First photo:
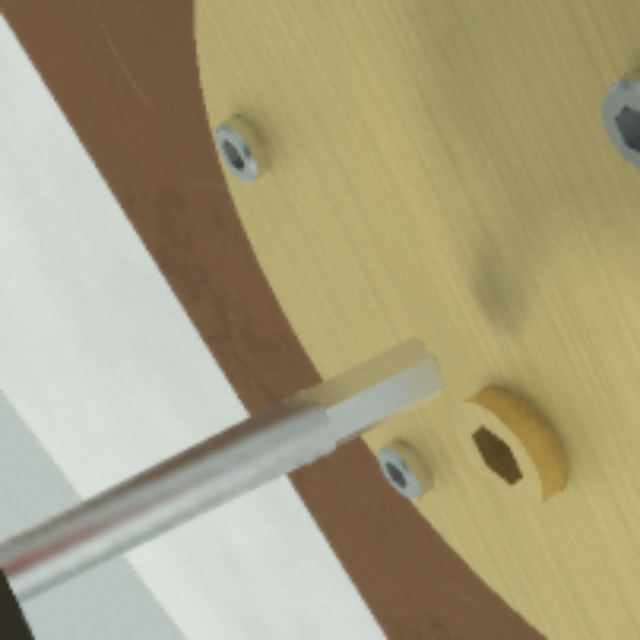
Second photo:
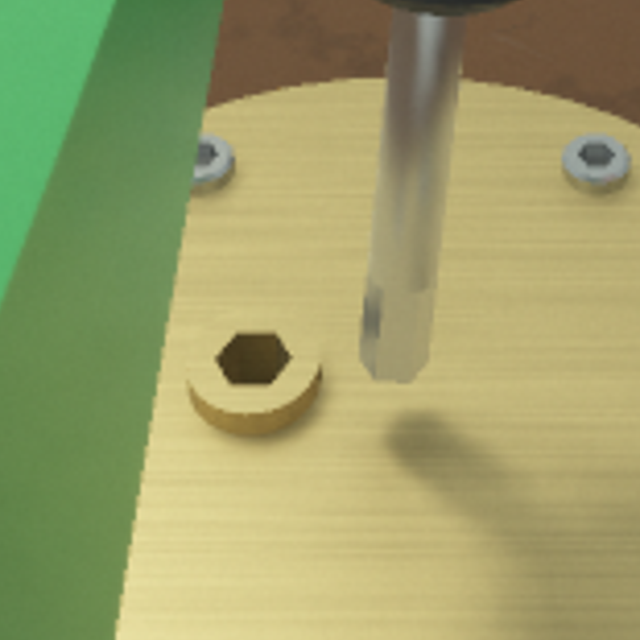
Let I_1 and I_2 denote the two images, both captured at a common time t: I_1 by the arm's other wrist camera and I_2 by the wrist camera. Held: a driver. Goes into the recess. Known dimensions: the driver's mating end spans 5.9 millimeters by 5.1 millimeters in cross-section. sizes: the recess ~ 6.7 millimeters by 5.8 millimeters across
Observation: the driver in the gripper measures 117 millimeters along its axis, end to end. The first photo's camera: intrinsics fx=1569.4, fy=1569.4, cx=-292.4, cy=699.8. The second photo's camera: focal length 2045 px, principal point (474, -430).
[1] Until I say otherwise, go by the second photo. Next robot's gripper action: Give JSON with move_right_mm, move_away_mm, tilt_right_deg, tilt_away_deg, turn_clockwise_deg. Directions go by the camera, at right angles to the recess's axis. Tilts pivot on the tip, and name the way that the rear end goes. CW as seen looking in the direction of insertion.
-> {"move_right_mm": -11.7, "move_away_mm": 4.4, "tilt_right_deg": -6, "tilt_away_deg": -5, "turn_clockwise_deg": 0}
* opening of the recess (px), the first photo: (497, 455)
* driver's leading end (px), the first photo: (429, 365)
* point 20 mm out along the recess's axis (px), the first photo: (304, 580)
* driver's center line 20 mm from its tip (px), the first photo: (211, 473)
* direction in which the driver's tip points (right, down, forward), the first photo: [0.88, -0.44, -0.16]
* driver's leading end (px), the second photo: (392, 363)
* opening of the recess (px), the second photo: (253, 358)
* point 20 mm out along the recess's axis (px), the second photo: (240, 185)
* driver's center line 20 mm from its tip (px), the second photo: (413, 169)
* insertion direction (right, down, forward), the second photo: [0.00, 0.88, 0.47]
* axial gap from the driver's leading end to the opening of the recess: 3 mm
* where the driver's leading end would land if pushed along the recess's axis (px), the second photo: (393, 389)
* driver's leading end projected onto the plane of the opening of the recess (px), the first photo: (461, 344)
